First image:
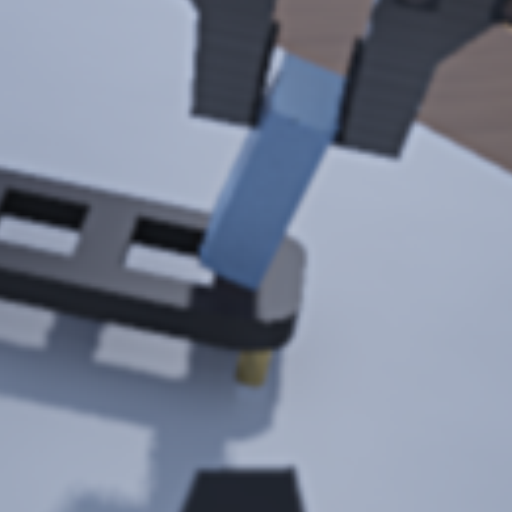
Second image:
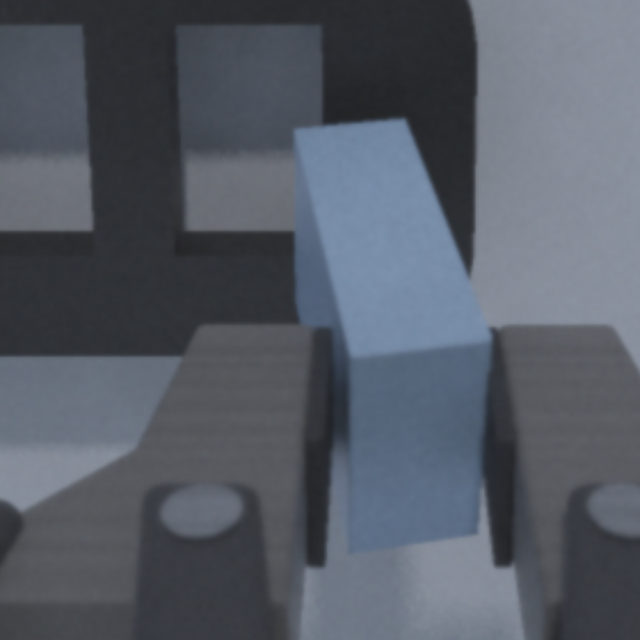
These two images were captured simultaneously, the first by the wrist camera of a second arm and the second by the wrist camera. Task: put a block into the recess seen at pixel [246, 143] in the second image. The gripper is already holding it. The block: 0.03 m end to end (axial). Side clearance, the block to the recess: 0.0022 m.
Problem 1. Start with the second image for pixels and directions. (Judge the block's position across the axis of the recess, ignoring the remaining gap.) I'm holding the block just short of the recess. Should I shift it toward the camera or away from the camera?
I should shift it toward the camera.
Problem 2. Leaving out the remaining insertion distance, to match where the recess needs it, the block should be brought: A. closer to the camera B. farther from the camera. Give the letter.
A
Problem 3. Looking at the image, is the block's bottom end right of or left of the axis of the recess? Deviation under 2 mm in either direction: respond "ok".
right
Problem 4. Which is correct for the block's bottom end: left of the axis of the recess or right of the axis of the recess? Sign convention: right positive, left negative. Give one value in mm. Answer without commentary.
11
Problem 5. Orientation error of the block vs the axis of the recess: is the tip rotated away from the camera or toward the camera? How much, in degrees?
9° toward
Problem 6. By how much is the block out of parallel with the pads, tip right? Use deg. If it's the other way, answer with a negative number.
-11
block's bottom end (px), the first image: (235, 247)
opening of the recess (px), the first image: (172, 248)
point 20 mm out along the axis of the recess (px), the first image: (196, 132)
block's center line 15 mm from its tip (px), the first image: (271, 172)
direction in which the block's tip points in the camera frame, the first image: [-0.33, 0.69, 0.65]
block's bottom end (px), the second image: (348, 210)
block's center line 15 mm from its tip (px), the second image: (379, 316)
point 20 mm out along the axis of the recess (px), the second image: (221, 235)
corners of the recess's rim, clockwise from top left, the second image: (166, 25), (321, 25), (323, 256), (175, 256)
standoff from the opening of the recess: 4 mm
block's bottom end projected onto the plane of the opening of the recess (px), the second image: (349, 191)
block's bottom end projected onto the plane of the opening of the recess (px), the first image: (229, 272)
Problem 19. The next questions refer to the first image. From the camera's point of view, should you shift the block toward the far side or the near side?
The far side
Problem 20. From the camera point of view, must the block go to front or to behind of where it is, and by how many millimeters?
To behind, 5 mm
